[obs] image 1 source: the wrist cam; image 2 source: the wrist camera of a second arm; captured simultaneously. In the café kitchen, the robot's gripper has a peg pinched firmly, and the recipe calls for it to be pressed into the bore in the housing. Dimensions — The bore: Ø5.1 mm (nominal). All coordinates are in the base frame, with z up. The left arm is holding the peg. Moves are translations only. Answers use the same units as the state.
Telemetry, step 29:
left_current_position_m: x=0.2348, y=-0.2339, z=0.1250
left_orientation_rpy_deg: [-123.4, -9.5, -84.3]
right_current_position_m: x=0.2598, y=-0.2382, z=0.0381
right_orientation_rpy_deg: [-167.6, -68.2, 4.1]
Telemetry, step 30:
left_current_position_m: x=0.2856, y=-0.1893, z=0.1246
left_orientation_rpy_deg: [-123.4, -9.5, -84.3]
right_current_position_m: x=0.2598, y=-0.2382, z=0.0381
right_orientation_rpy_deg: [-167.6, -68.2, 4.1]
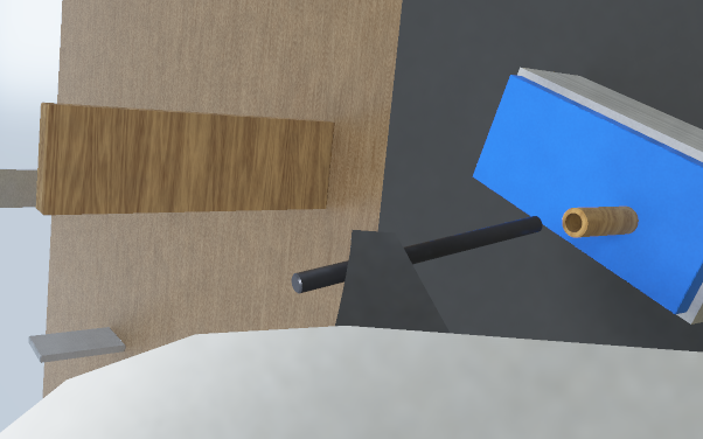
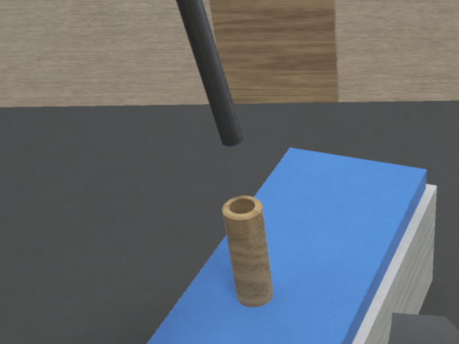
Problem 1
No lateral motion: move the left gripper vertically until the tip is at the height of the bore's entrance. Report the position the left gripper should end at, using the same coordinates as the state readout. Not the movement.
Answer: x=0.2856, y=-0.1893, z=0.1106
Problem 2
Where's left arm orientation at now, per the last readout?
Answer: [-123.4, -9.5, -84.3]
